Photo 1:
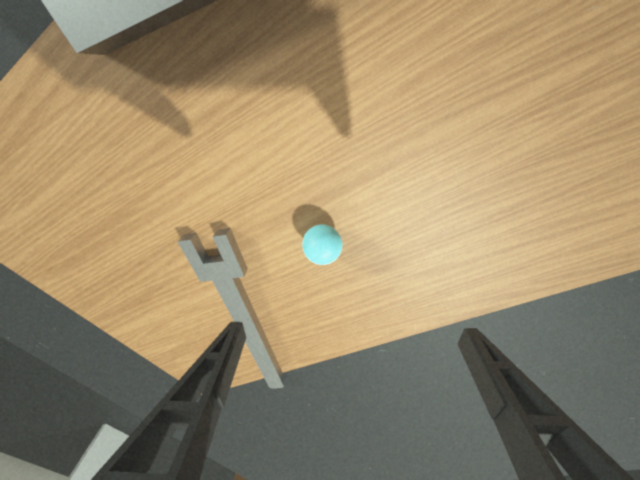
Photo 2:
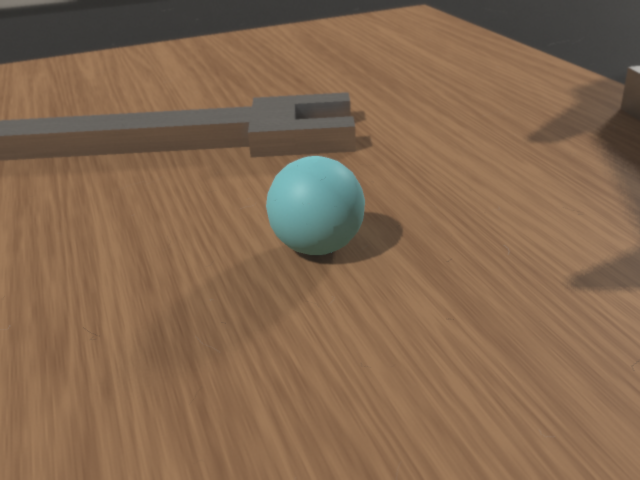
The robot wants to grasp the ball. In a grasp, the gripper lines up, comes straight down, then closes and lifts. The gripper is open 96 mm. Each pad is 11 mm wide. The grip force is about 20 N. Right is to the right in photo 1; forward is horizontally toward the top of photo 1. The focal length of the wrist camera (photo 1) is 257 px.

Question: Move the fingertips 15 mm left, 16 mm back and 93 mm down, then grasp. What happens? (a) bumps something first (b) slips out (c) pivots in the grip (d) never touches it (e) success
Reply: e

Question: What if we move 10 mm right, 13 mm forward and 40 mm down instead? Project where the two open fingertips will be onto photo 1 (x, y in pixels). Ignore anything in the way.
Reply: (279, 254) and (456, 257)

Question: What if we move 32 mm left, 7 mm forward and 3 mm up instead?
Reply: (166, 323) and (389, 329)

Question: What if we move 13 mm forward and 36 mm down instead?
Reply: (259, 259) and (439, 262)
